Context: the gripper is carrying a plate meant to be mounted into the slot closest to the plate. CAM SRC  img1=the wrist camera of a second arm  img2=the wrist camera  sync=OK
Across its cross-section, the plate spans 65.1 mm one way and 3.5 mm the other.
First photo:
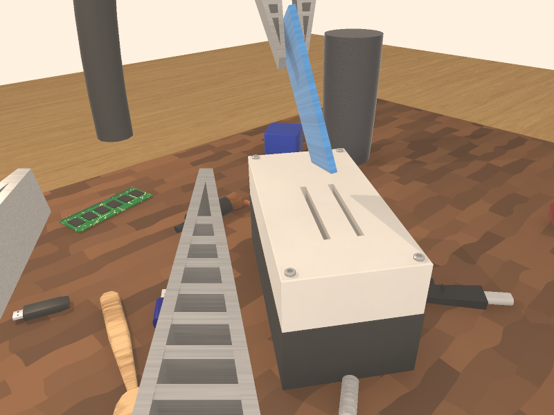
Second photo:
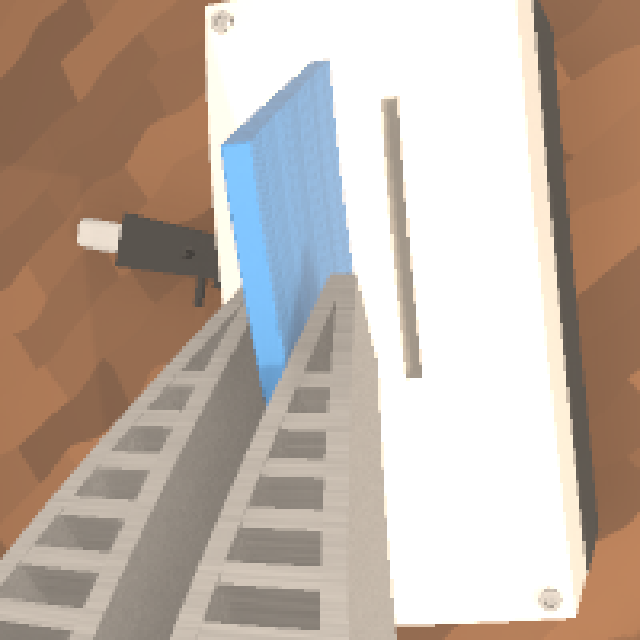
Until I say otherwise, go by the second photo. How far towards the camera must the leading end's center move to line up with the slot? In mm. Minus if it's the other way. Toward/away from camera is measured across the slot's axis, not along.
5

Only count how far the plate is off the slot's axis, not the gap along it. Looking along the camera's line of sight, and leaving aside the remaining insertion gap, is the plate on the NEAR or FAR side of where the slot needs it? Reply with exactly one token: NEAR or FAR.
FAR

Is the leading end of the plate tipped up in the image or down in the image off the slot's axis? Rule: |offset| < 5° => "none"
up

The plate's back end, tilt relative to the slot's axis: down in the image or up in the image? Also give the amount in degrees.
down, 16°

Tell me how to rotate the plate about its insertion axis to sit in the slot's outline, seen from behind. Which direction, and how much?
Counterclockwise, 2 degrees

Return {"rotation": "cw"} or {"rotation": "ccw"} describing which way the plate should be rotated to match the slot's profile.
{"rotation": "ccw"}

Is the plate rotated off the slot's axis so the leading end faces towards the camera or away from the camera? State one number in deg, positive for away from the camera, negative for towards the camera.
16

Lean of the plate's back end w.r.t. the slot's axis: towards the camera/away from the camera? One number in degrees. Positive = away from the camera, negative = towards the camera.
-16
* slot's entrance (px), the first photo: [313, 210]
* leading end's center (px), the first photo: [322, 166]
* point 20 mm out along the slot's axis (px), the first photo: [314, 181]
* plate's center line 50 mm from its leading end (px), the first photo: [301, 81]
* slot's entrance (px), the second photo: [400, 236]
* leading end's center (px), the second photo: [338, 220]
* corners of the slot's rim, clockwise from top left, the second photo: [380, 98], [397, 96], [423, 377], [406, 378]
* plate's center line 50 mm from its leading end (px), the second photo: [310, 309]
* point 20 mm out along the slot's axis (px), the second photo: [374, 234]
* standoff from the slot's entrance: 31 mm
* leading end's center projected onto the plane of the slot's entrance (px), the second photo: [382, 225]
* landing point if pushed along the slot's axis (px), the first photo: [321, 212]
